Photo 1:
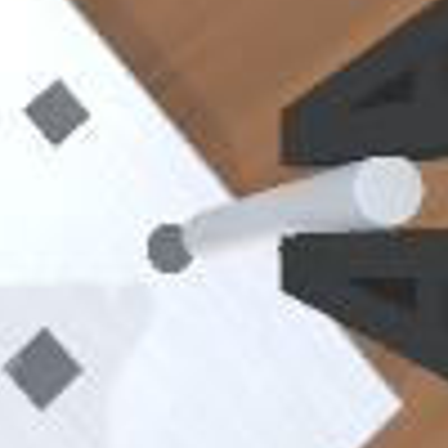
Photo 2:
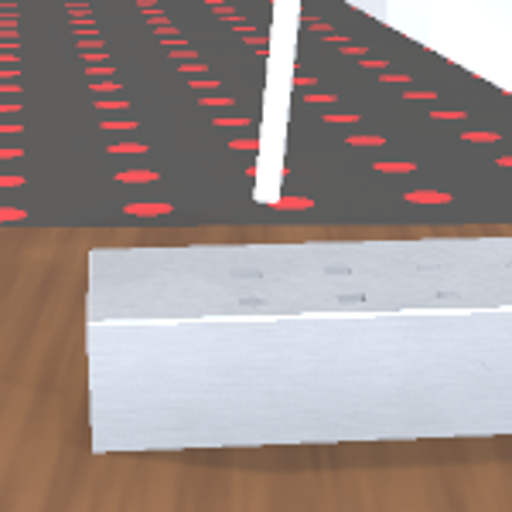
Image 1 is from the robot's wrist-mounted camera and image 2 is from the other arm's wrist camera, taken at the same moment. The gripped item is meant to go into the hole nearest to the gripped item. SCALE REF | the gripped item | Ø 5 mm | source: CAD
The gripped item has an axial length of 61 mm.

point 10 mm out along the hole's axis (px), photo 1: (201, 246)
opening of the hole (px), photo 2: (253, 301)
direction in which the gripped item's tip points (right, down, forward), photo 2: [-0.11, 0.96, 0.24]
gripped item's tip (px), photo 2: (266, 200)
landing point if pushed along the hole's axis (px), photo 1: (142, 240)
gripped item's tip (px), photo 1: (206, 236)
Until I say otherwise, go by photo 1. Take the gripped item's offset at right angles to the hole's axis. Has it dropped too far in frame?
No
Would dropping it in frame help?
Yes
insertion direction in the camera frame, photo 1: [-0.31, 0.01, 0.95]
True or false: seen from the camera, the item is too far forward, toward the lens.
True
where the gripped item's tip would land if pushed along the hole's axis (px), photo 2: (266, 298)
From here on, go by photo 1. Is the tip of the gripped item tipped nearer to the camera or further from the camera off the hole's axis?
further
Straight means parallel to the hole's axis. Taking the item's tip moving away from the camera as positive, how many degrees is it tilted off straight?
8.4°
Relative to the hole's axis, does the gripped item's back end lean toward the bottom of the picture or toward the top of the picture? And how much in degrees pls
2.1 degrees up
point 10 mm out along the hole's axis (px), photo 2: (253, 254)
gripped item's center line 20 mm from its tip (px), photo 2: (277, 99)
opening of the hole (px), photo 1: (170, 248)
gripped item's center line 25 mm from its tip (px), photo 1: (265, 221)
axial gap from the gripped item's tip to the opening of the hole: 20.4 mm
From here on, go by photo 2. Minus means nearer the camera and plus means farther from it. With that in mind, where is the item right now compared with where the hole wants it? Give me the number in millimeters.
+2.2 mm
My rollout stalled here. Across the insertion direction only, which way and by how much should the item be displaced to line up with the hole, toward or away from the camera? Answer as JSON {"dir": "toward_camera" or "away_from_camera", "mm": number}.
{"dir": "toward_camera", "mm": 2.2}
